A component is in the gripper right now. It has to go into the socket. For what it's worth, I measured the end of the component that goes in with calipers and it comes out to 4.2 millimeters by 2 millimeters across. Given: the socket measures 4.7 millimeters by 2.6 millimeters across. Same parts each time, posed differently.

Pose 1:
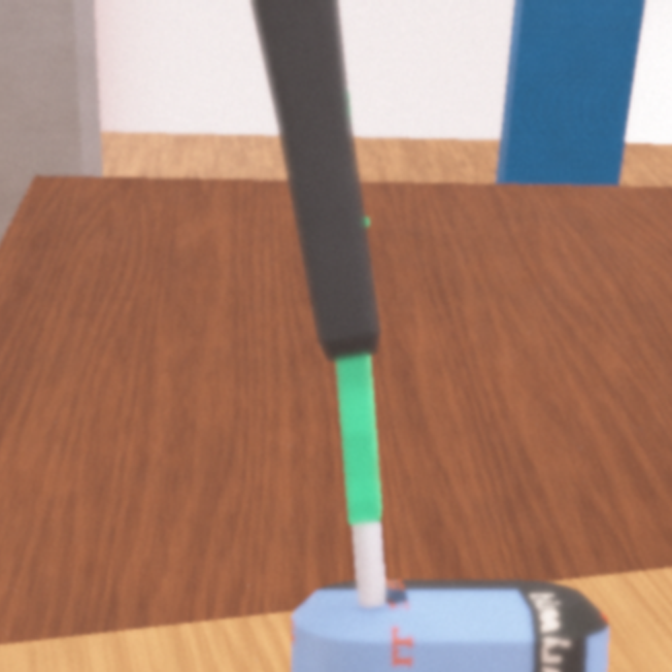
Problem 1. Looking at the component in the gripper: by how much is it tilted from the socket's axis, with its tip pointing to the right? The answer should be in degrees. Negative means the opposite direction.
5
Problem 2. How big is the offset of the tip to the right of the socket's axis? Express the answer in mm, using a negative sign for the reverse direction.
-1.5
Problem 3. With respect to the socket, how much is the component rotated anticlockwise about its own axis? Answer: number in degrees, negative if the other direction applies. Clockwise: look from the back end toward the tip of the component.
-4
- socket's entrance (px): (391, 595)
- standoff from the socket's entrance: 0.6 mm

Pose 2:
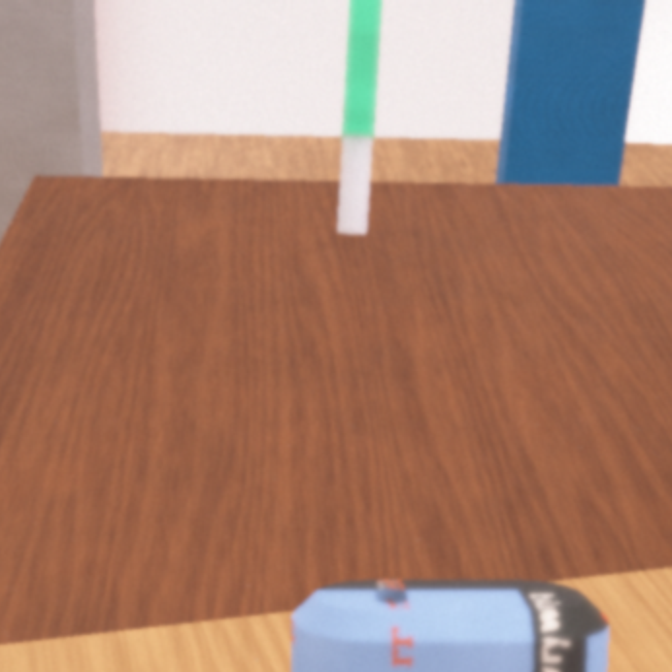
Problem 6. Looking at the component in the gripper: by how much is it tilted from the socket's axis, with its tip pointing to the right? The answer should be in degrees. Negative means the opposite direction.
-3
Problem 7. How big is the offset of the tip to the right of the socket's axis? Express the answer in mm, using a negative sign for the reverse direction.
-3.3
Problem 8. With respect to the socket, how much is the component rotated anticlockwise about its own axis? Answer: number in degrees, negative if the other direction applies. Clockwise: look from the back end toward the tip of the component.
-1
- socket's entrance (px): (391, 595)
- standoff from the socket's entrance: 29.0 mm
